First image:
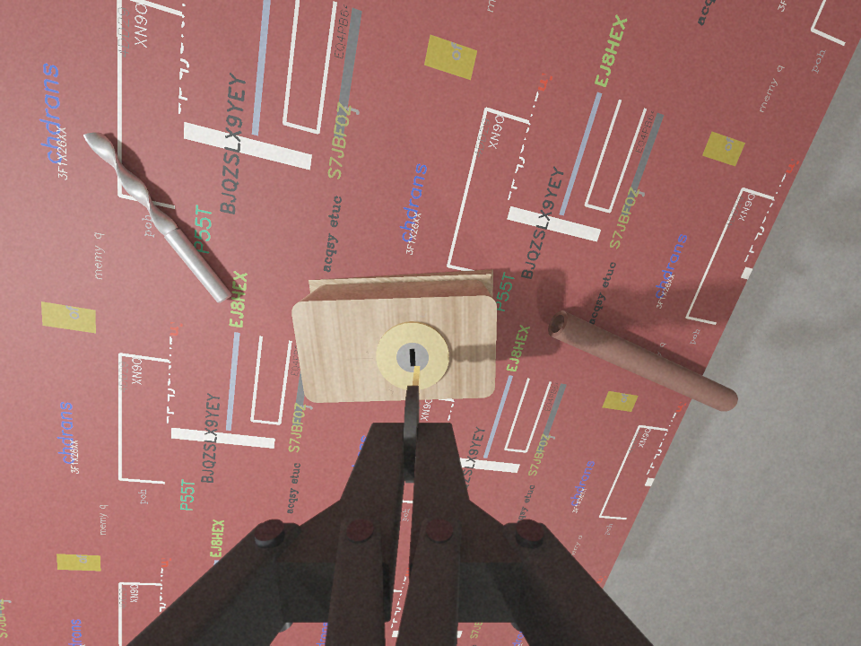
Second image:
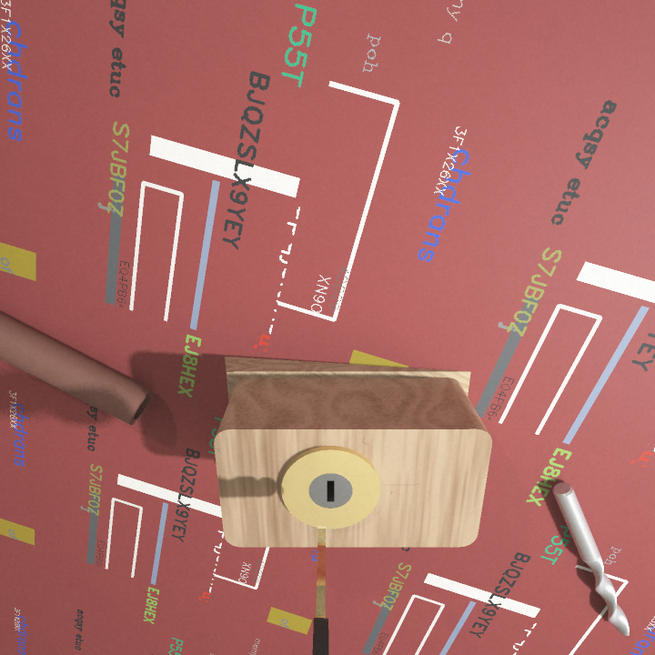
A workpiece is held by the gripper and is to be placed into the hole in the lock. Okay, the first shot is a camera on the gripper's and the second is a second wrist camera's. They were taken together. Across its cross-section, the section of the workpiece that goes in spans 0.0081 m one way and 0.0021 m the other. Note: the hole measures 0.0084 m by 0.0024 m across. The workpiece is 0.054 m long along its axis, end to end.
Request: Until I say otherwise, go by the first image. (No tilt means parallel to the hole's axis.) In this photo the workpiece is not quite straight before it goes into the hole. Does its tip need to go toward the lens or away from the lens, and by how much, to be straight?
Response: Toward the lens, 2.2°

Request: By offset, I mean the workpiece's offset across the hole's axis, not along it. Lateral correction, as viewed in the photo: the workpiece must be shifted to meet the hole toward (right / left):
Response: Left

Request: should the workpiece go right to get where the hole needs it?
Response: no

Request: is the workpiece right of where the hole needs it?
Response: yes
